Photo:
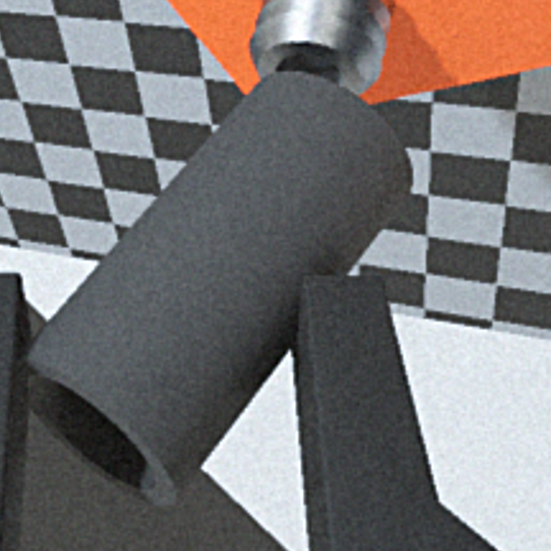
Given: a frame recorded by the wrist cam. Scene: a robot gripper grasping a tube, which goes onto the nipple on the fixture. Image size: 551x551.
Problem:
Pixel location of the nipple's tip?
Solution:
(308, 76)
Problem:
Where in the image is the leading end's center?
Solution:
(330, 139)
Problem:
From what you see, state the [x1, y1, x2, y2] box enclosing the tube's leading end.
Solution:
[252, 69, 415, 206]
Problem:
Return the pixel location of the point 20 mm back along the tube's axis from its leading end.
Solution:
(226, 266)
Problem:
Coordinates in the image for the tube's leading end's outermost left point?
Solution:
(252, 94)
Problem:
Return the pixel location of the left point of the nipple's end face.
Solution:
(257, 64)
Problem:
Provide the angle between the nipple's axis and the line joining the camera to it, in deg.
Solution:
49
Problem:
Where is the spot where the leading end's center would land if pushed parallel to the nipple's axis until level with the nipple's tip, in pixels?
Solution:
(344, 80)
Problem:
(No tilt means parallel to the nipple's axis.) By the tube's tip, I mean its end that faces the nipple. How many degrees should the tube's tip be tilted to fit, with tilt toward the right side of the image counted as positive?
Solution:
-21°
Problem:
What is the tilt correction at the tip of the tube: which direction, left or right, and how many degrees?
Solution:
Left, 21°
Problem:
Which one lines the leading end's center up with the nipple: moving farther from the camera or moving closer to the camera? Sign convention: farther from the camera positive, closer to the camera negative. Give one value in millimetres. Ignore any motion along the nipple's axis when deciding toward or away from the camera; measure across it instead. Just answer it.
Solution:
1
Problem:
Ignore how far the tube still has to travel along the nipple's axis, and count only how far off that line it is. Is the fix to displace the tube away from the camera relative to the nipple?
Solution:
Yes
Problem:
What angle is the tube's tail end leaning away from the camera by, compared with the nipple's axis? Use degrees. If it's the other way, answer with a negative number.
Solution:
3
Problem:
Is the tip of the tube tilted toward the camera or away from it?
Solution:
toward
